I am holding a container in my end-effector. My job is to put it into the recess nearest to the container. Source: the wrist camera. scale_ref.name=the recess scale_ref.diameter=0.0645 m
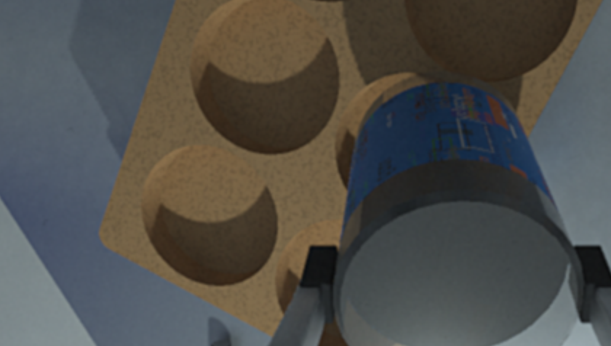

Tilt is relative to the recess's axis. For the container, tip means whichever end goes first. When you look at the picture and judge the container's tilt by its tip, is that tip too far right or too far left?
The tip is too far left.
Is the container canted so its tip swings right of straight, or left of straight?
Left
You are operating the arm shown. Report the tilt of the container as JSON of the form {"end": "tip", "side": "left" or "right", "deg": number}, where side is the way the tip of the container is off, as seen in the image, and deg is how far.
{"end": "tip", "side": "left", "deg": 12}
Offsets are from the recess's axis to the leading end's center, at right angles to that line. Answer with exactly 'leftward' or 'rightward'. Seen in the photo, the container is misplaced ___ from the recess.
rightward
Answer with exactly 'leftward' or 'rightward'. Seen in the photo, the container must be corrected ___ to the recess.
leftward
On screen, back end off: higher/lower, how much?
Lower, 13°
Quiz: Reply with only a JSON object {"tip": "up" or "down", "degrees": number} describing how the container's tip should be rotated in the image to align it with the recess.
{"tip": "down", "degrees": 13}
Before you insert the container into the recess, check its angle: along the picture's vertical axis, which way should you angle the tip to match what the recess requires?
Down
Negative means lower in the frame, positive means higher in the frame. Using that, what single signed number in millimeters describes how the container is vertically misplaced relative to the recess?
+4.9 mm
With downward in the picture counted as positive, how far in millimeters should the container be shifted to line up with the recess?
+4.9 mm
